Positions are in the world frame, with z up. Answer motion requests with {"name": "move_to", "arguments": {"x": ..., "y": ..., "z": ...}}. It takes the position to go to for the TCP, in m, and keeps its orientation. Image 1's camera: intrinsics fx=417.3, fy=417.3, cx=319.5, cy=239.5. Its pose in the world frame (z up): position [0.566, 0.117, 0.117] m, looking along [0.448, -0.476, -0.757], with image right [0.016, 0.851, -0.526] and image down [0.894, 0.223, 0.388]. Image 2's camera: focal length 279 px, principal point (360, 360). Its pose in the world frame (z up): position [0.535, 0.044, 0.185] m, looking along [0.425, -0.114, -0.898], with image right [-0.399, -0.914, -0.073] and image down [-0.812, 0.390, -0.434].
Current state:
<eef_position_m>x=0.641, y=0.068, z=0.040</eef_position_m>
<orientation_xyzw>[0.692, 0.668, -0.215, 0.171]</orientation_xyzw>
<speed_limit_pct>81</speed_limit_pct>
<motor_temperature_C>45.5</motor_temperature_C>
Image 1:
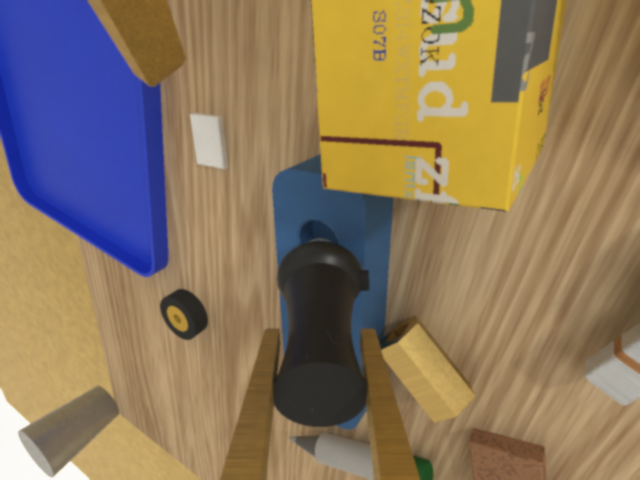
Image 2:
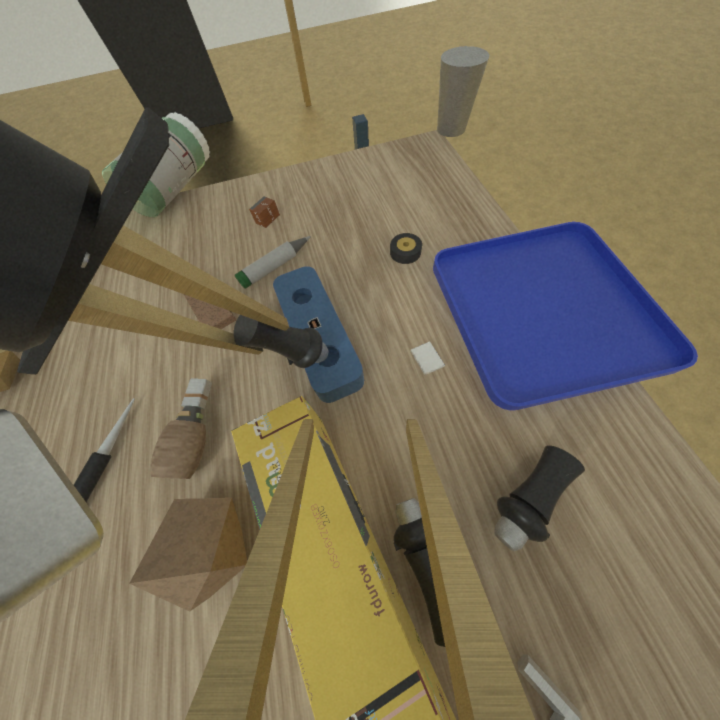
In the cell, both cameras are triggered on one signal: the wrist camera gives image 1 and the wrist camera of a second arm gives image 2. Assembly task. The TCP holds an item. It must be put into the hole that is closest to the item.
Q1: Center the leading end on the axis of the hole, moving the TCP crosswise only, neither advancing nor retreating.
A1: {"name": "move_to", "arguments": {"x": 0.639, "y": 0.065, "z": 0.040}}

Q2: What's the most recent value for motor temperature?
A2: 45.5 C
